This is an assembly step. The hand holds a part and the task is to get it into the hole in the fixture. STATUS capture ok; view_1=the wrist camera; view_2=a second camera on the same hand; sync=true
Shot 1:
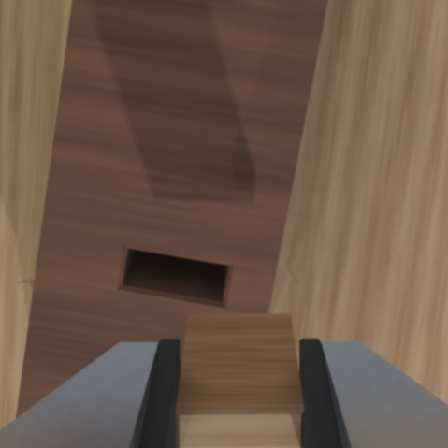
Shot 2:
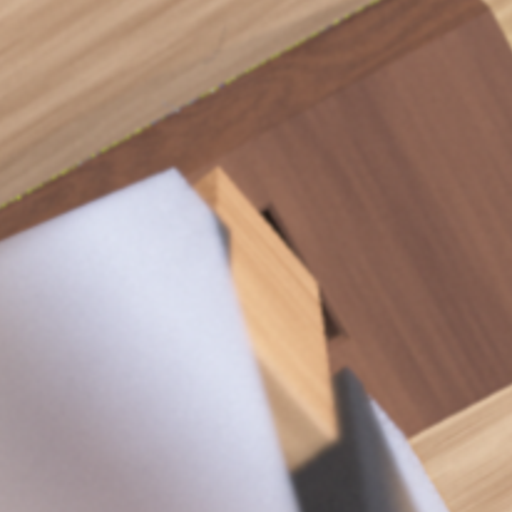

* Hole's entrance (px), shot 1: [175, 276]
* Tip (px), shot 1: [239, 329]
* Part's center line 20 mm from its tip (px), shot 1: [239, 385]
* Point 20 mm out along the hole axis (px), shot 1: [163, 325]
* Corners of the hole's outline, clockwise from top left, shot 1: [127, 249], [228, 266], [222, 303], [121, 286]
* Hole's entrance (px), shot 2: [279, 287]
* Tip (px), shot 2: [247, 239]
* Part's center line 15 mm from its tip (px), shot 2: [249, 299]
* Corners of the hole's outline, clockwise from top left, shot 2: [216, 238], [268, 209], [342, 337], [290, 364]
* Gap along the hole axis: 13 mm
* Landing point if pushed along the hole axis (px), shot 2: [241, 195]
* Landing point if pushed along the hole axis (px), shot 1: [241, 296]

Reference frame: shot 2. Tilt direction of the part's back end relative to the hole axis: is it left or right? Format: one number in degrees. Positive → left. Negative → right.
2.1

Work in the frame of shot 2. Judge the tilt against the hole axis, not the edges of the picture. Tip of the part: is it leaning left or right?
Right.

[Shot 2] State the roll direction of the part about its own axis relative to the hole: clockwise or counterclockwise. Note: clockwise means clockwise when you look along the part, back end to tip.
Counterclockwise

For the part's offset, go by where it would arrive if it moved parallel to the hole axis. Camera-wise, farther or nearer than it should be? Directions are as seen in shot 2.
Nearer

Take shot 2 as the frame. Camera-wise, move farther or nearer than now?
Farther

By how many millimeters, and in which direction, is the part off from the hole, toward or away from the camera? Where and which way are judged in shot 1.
2 mm away from the camera

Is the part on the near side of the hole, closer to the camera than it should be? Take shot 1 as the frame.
No
